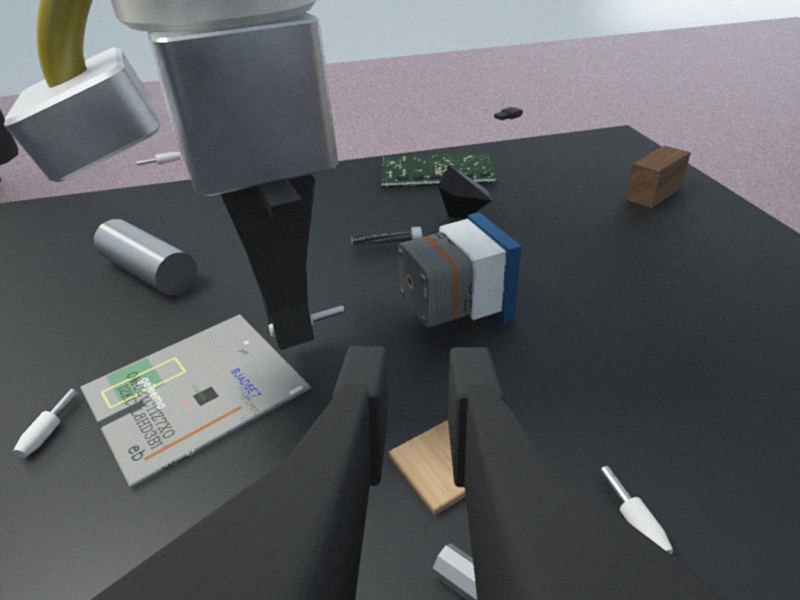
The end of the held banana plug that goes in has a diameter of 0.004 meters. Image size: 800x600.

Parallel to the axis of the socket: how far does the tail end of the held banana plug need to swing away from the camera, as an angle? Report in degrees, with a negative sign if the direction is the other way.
0.0
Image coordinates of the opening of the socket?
(409, 281)
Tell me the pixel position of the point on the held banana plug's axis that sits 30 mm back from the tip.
(288, 325)
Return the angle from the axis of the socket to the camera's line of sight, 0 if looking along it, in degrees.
70.9°
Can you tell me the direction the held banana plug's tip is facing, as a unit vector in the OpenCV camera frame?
[0.91, -0.28, 0.31]
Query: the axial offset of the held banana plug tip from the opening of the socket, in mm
39 mm
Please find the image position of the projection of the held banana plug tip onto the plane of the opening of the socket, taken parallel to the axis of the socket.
(412, 288)
